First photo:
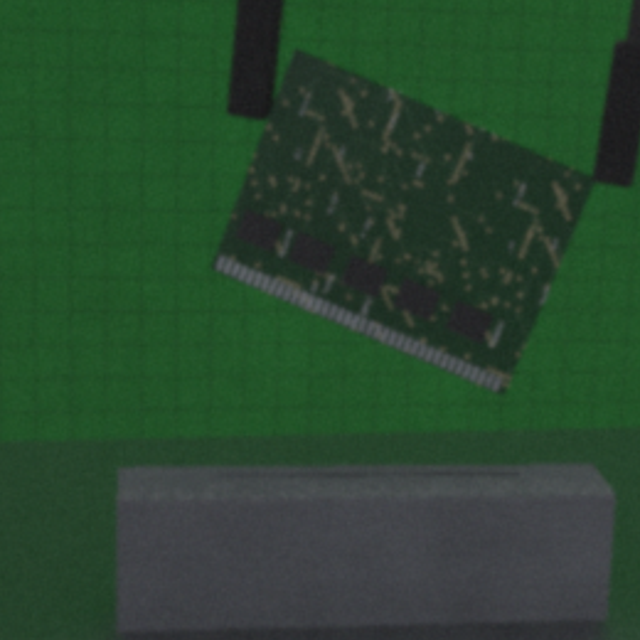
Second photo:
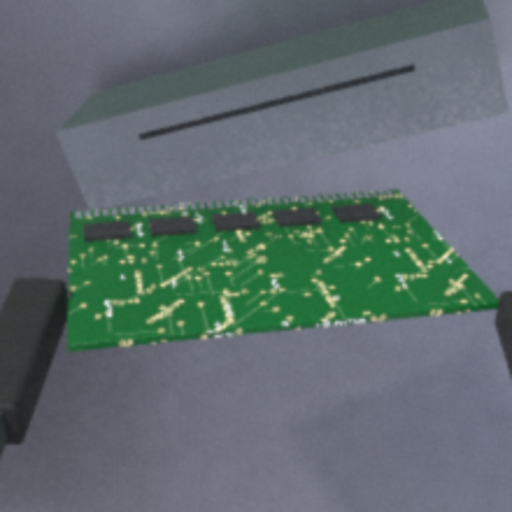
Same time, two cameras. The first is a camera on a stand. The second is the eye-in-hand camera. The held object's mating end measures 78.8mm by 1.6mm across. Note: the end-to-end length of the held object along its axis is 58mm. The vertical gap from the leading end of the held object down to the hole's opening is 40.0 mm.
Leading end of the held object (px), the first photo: (357, 331)
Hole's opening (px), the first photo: (370, 474)
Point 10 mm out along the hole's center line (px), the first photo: (371, 437)
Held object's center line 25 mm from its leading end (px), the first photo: (395, 239)
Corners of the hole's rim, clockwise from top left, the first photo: (219, 474), (514, 472), (516, 474), (219, 476)
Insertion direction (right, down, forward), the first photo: [-0.06, 0.96, 0.26]
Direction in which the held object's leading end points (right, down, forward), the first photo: [-0.39, 0.90, 0.20]
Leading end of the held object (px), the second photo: (240, 202)
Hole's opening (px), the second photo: (271, 103)
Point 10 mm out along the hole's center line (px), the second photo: (267, 116)
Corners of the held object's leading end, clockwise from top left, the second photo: (77, 210), (391, 189), (390, 195), (77, 217)
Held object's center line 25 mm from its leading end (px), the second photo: (260, 247)
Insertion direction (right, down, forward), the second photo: [0.11, -0.45, 0.89]
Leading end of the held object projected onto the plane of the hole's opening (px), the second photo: (263, 139)
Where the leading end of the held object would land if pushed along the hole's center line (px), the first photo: (352, 486)
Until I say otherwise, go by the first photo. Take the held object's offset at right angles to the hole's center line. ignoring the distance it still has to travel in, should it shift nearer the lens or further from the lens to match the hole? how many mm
further from the lens, 10 mm
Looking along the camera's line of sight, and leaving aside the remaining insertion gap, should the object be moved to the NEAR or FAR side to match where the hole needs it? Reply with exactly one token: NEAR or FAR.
FAR
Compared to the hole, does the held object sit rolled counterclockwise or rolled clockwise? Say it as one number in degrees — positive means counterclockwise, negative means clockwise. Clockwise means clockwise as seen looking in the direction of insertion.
-18
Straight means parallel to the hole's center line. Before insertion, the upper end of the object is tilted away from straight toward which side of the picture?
Right
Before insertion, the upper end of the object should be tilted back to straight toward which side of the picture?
Left
